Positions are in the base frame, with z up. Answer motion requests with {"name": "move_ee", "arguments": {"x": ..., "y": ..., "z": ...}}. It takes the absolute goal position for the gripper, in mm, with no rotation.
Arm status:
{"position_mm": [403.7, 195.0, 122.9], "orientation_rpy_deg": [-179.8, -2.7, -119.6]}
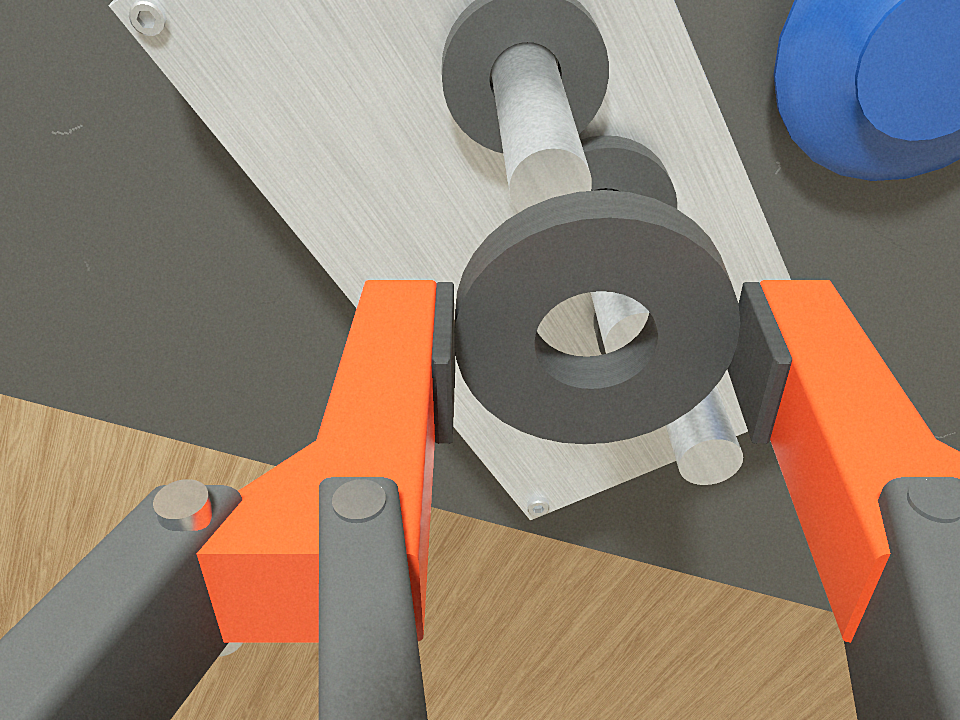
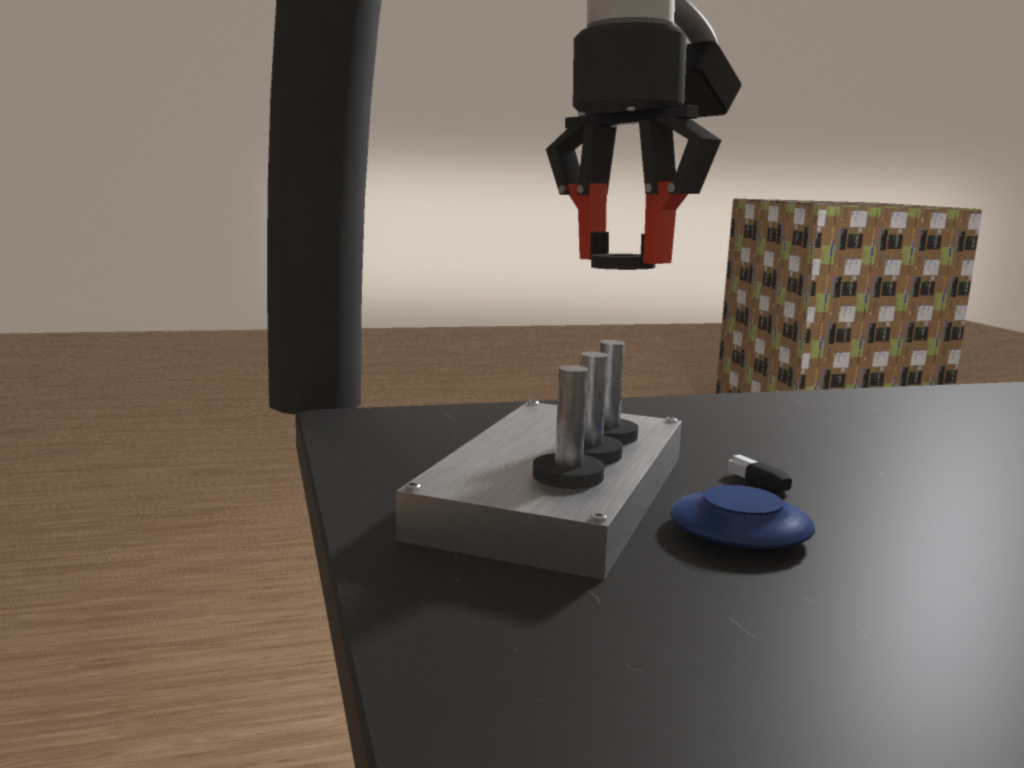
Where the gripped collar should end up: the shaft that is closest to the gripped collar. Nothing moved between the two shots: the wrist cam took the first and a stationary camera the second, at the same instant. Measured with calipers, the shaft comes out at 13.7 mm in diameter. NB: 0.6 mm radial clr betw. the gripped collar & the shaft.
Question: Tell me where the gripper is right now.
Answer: [403.7, 195.0, 122.9]
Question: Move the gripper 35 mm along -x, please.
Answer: {"name": "move_ee", "arguments": {"x": 368.7, "y": 195.0, "z": 122.9}}
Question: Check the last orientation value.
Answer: [-179.8, -2.7, -119.6]
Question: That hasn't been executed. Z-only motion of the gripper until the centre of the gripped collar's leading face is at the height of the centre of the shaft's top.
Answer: {"name": "move_ee", "arguments": {"x": 403.7, "y": 195.0, "z": 82.1}}
